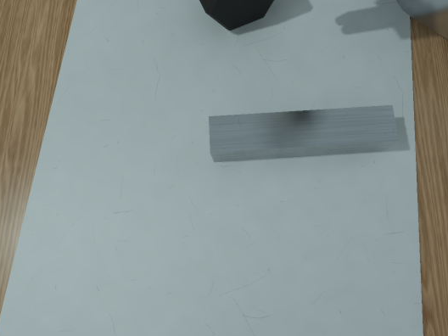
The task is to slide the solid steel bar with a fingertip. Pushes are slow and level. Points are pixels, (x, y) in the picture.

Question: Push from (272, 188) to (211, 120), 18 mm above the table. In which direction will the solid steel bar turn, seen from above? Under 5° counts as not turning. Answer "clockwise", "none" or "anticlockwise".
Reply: clockwise
